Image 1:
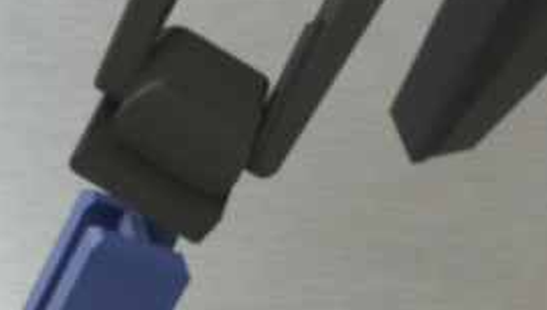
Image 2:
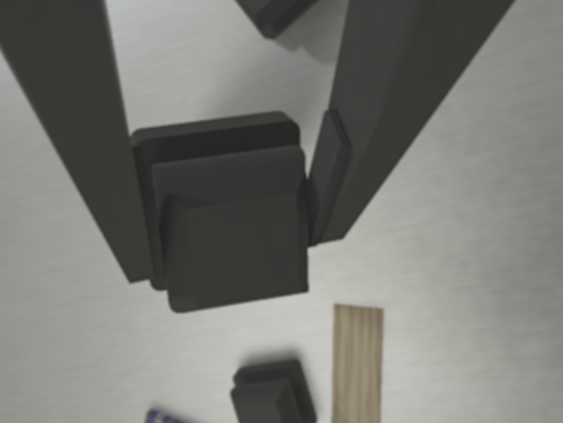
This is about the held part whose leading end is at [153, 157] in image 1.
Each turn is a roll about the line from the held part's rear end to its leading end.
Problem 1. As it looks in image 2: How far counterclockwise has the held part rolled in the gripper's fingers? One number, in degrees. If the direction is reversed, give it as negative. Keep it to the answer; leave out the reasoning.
-3.2

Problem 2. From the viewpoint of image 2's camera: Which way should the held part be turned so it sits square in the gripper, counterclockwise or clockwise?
counterclockwise

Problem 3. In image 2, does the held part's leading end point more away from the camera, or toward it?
away

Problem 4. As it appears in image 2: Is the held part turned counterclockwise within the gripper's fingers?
no
